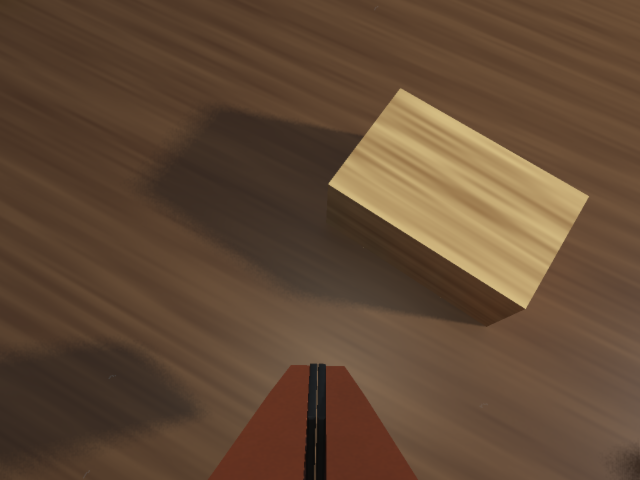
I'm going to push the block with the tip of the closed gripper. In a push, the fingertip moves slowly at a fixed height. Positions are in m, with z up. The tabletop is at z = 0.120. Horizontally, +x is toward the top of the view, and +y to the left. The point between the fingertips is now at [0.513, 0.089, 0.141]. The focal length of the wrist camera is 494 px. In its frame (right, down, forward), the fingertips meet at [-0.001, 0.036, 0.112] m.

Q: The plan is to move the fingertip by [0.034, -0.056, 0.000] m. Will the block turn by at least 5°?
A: Yes
